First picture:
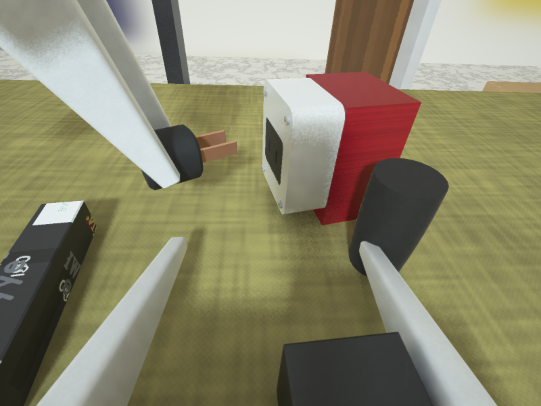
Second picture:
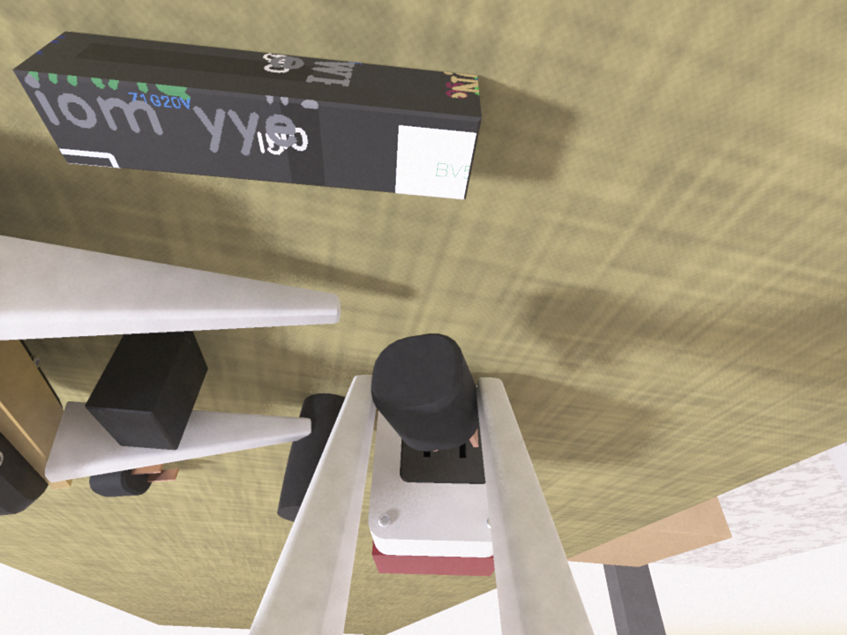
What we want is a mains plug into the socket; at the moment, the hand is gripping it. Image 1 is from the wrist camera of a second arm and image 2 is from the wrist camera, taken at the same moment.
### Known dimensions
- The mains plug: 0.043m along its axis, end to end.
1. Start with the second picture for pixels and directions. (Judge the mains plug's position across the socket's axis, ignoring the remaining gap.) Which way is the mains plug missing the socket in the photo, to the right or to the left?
It's missing it to the right.
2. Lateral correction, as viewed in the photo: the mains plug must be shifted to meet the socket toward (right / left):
Left
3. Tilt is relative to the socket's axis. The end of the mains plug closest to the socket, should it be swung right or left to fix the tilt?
It should be swung left.
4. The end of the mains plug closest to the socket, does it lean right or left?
It leans right.
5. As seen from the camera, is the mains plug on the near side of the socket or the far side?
near
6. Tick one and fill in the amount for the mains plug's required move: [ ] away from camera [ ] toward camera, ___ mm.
Away from camera, 6 mm
